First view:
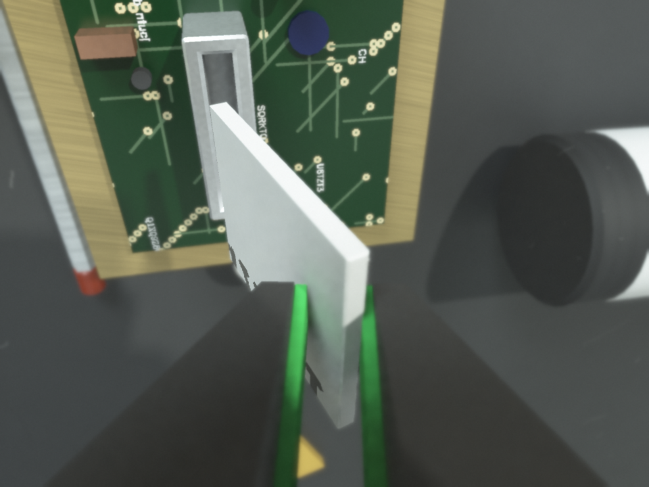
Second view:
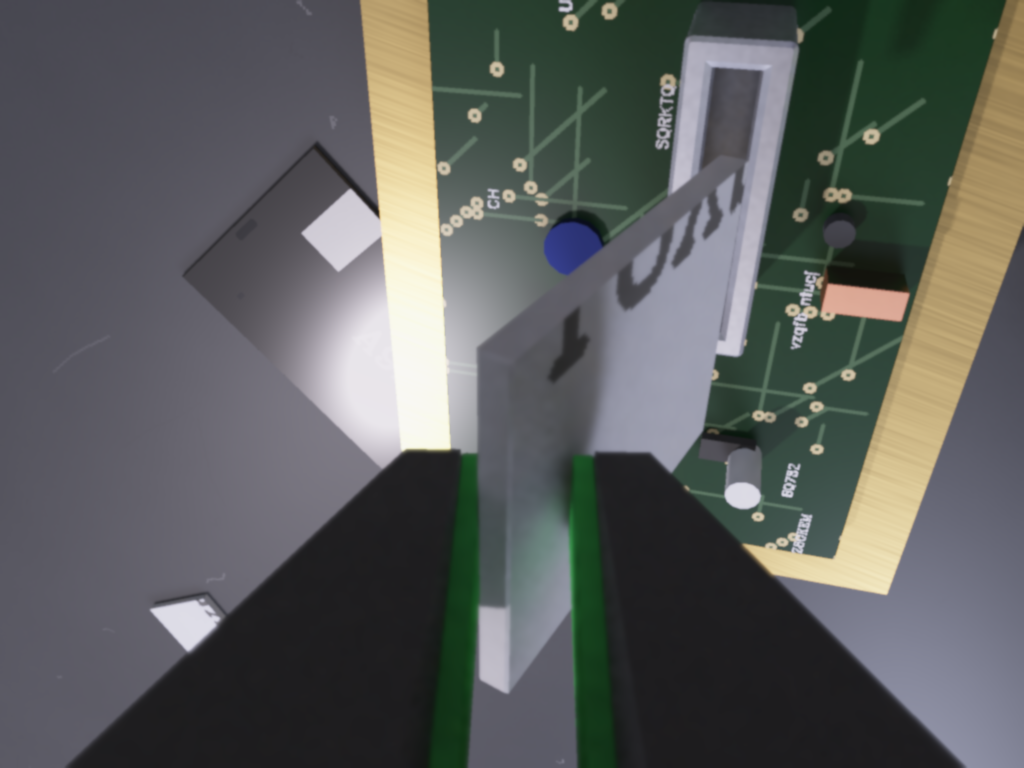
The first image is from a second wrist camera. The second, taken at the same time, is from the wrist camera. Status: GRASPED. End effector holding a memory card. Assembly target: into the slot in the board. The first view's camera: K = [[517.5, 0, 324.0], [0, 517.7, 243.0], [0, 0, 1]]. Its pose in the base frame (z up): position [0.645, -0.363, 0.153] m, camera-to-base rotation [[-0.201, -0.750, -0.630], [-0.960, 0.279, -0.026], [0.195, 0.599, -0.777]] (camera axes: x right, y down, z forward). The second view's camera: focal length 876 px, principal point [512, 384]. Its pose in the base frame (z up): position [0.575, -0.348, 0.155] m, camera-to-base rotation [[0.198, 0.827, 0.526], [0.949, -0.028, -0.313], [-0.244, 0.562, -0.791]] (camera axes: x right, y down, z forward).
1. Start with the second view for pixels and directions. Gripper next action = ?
Swing the memory card's rear end 18° right, pivoting on its leading end. Then guide it straight in.
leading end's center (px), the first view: [227, 187]
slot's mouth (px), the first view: [227, 138]
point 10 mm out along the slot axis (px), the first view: [231, 169]
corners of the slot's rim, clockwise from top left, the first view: [201, 55], [232, 54], [248, 205], [223, 208]
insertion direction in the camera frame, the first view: [-0.20, -0.60, 0.78]
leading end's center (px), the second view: [711, 304]
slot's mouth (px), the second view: [716, 213]
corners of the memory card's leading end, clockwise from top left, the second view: [721, 154], [749, 159], [703, 429], [681, 421]
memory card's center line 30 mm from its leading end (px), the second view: [512, 524]
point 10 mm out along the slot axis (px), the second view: [709, 262]
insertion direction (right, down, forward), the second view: [0.24, -0.56, 0.79]
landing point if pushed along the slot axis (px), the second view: [722, 220]
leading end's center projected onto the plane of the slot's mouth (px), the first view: [222, 135]
